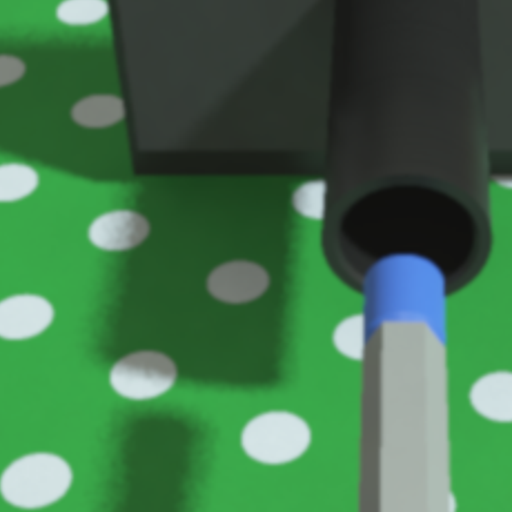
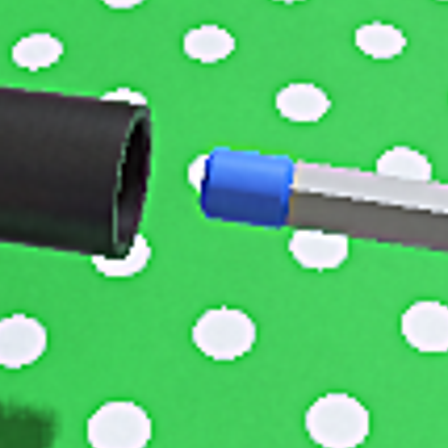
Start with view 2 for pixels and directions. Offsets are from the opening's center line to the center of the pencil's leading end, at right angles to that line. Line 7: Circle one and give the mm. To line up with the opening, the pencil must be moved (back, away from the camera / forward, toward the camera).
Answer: Back, away from the camera, 2.2 mm
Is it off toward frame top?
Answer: Yes
